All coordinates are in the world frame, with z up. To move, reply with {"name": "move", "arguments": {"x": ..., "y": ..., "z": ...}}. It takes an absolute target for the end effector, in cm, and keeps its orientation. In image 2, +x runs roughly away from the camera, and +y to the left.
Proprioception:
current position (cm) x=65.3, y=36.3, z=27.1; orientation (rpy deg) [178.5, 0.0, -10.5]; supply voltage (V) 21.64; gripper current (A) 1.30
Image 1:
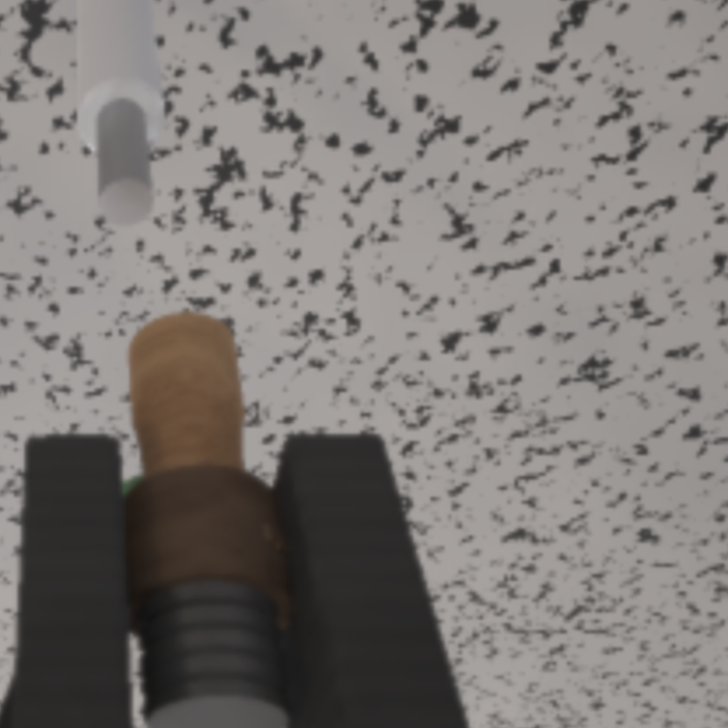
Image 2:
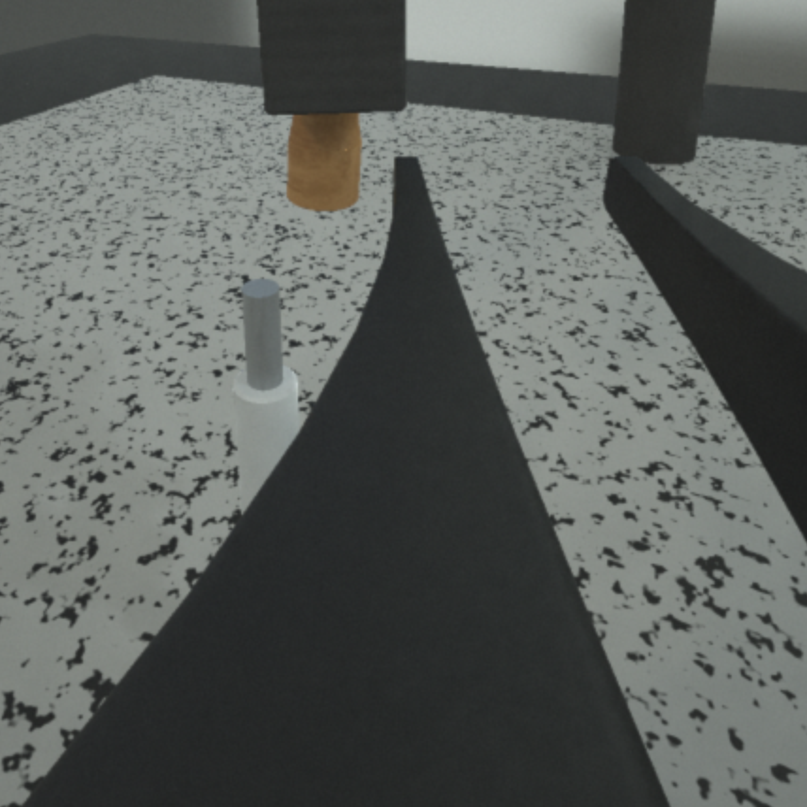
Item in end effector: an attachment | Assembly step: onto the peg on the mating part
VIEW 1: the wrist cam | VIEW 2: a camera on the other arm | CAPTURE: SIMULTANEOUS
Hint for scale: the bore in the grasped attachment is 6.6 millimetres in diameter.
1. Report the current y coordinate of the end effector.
36.3 cm
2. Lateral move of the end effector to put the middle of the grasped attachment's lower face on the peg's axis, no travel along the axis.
{"name": "move", "arguments": {"x": 64.9, "y": 37.4, "z": 27.1}}
